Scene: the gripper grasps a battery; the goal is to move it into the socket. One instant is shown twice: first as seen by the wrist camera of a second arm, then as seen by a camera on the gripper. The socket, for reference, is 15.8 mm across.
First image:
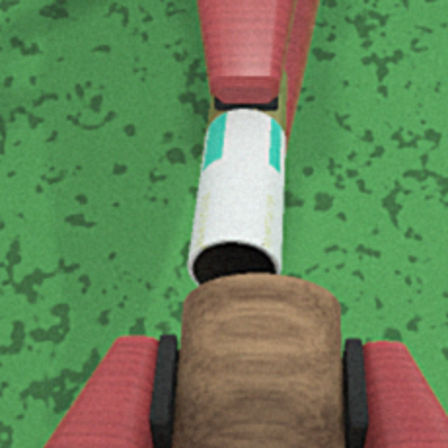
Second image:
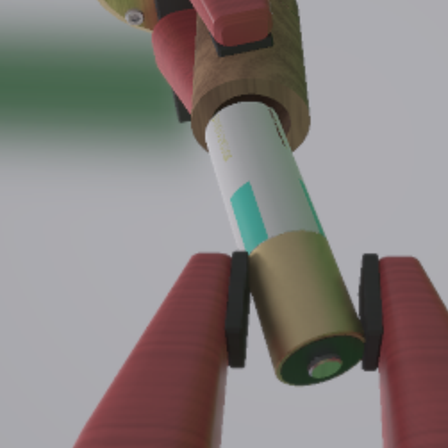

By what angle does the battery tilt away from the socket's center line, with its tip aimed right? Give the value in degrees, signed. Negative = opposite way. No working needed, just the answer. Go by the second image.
-13.1
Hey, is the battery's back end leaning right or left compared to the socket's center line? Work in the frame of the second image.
right
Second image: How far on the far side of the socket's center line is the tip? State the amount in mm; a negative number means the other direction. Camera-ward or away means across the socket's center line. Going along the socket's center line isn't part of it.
-4.3
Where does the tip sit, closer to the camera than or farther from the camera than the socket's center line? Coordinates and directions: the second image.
closer
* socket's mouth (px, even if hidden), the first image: x=261, y=310
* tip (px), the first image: x=234, y=271
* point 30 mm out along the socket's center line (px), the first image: x=265, y=150
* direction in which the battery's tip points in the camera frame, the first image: [-0.03, 0.72, -0.69]
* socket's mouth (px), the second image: x=251, y=124
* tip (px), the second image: x=242, y=128
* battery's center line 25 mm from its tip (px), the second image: x=277, y=229
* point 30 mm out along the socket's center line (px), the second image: x=253, y=244
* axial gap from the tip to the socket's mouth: 5.8 mm
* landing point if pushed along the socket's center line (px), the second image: x=241, y=108
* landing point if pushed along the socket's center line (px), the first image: x=232, y=305
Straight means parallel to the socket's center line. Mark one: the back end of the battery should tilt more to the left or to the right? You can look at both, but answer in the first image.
left
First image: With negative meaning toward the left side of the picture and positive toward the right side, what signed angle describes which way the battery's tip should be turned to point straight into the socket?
+1.6°
